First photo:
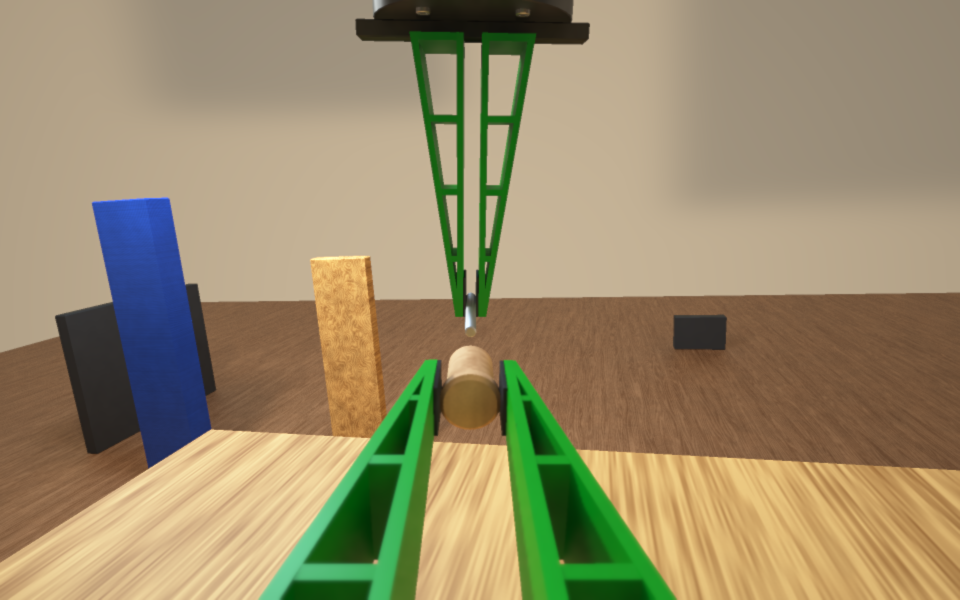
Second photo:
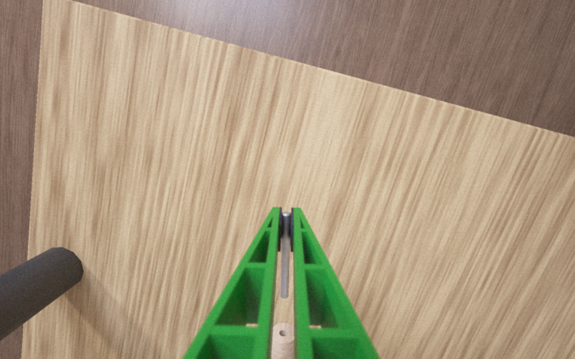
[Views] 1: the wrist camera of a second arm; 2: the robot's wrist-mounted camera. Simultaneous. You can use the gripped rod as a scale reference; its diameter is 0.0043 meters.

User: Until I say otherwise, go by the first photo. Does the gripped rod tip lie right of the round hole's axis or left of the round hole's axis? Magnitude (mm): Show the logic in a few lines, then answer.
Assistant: Tip at (470, 332), round hole at (470, 366)
Gap along the axis ≈ 25.4 mm
Pushed straight in, it lands at (470, 360)
Its miss has a component of 0.2 px left
Scale that way ≈ 3.13 px/mm
Offset = 0.2 / 3.13 = 0.1 mm
So: left, 0.1 mm

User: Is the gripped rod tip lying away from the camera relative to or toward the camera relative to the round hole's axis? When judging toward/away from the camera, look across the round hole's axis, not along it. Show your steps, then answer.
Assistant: The first photo: tip at (470, 332), round hole at (470, 366)
The second photo: tip at (284, 296), round hole at (283, 332)
Let g be the gap along the axis, d the offset away from the first photo's camera, and s the offset to the right in the first photo
s ≈ -0.1 mm
In the first photo it looks 12.3 mm out along the axis: 0.41 g - 0.91 d = 12.3
In the second photo it looks 16.5 mm out along the axis: 0.7 g + 0.71 d = 16.5
Solving: g = 25.6 mm, d = -2.0 mm
So: toward

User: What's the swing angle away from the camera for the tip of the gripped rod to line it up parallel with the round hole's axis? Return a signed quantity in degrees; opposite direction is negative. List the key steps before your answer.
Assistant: Tip at (470, 332)
30 mm back along its center line: (470, 307)
If it were straight, that would be at (470, 307)
The difference has a component of 0.6 px away from the camera
At about 2.24 px/mm, that's 0.6 / 2.24 = 0.3 mm
Its rear end leans asin(0.3 / 30) = 1° that way, so its tip points toward the camera
So: 1
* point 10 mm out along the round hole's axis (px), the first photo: (470, 353)
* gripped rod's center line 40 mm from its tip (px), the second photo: (286, 225)
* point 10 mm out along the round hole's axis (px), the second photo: (283, 318)
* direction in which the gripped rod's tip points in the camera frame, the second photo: [-0.02, 0.95, 0.30]
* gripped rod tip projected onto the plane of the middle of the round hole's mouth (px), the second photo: (283, 335)
